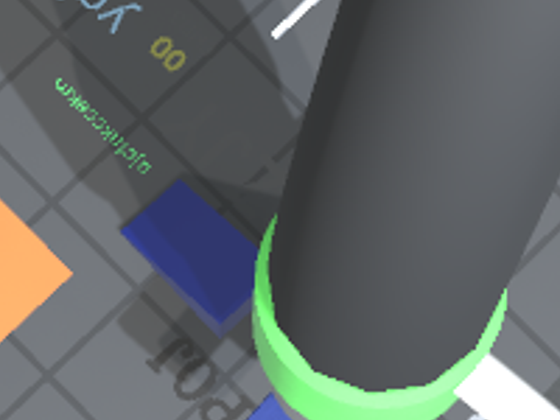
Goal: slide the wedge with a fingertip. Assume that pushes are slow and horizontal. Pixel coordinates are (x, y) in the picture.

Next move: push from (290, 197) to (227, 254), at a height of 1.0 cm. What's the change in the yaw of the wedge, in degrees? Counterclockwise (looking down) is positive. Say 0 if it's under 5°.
0
